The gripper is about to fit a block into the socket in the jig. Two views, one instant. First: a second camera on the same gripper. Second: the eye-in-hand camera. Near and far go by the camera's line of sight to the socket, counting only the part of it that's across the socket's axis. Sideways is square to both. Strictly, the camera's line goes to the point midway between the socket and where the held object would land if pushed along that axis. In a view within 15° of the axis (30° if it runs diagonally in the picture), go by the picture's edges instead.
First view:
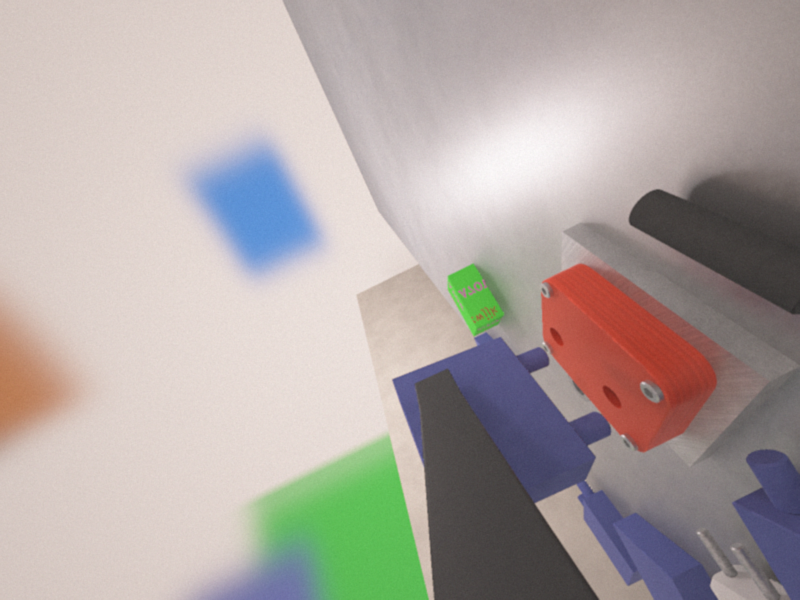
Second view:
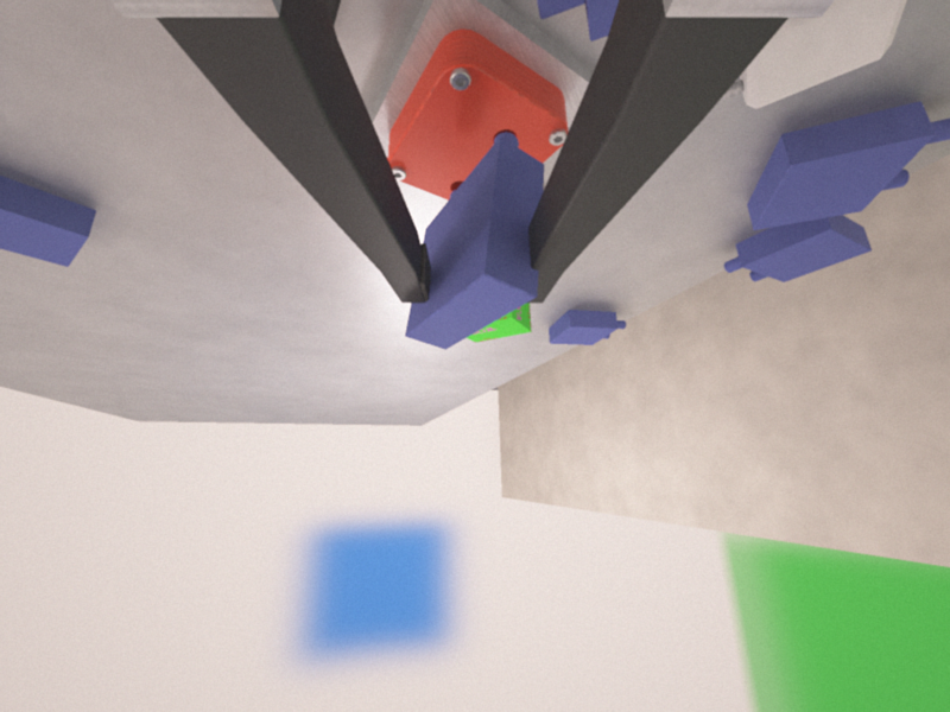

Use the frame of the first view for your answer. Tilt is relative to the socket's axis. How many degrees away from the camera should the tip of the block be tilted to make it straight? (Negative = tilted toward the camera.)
-8.7°
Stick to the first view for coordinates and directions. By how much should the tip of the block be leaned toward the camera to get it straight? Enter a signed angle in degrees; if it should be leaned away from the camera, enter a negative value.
8.7°
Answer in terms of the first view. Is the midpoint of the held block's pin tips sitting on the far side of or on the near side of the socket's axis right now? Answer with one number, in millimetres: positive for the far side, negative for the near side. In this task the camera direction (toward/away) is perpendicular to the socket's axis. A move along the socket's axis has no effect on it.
-8
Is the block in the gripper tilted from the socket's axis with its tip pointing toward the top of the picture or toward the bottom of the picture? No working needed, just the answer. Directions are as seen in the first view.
down
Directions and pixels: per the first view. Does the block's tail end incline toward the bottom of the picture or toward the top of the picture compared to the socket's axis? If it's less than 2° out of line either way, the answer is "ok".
up
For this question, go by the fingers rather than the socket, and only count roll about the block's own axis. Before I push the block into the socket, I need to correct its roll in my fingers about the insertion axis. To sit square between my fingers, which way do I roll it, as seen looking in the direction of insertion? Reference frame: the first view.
Counterclockwise
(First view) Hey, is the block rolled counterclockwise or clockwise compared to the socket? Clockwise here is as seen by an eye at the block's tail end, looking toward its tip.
counterclockwise
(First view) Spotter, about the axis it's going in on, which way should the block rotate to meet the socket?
Clockwise
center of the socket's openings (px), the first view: (581, 364)
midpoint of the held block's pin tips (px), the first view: (570, 386)
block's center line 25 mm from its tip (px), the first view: (511, 411)
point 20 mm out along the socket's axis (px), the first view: (537, 386)
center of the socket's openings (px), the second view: (481, 165)
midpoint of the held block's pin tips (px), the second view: (481, 171)
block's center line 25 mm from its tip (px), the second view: (474, 225)
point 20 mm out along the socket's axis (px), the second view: (482, 207)
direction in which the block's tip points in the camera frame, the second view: [0.11, -0.92, 0.38]
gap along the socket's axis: 11 mm
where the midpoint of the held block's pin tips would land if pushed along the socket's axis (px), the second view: (480, 146)
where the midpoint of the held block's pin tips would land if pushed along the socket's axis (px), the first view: (597, 372)
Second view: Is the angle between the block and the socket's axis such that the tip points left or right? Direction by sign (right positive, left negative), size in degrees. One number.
7.2
